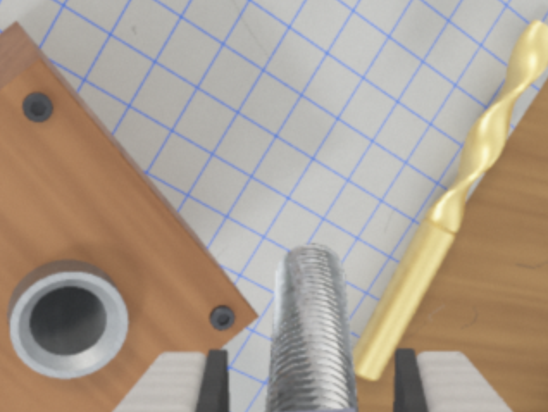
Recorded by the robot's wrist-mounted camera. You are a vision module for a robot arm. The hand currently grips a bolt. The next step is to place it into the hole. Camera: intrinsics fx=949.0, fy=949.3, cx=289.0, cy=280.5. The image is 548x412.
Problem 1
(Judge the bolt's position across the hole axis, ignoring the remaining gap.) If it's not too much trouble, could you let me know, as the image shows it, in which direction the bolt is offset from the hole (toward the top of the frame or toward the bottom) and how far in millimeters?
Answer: Toward the top of the frame, 8 mm
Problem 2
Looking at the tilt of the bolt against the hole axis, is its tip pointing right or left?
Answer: right
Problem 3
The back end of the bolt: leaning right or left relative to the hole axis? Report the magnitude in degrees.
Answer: left, 20°
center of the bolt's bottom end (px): (311, 274)
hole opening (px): (70, 326)
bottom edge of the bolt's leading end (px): (310, 305)
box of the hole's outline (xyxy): [30, 290, 108, 360]
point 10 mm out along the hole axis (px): (78, 351)
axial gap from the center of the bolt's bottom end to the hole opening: 10 mm
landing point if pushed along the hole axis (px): (292, 255)
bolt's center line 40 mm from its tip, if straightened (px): (414, 380)
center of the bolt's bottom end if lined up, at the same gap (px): (77, 350)
